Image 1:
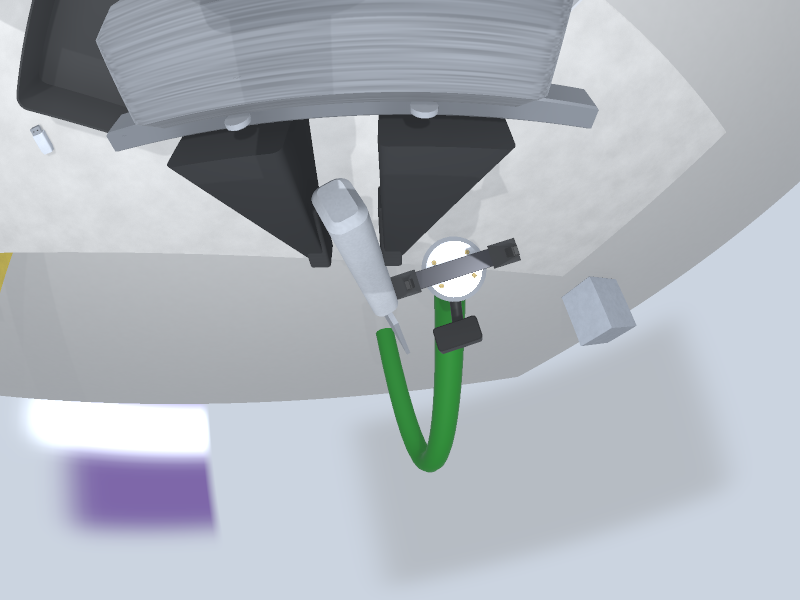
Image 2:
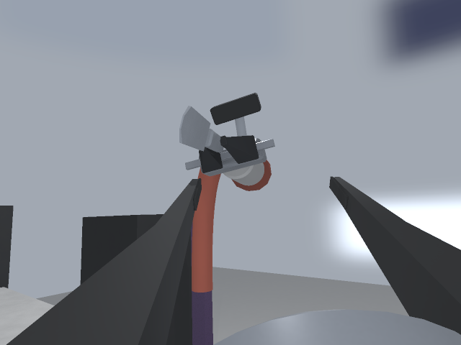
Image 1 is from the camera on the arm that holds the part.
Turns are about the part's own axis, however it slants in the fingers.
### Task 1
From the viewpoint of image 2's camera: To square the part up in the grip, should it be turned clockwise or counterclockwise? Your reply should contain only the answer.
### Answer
counterclockwise
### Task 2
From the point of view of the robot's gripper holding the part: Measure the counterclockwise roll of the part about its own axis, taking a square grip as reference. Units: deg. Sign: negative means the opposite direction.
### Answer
28.4
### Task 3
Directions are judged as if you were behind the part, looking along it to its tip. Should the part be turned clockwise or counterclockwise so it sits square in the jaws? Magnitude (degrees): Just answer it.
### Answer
clockwise, 28.4 deg
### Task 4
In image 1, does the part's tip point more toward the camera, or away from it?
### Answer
away
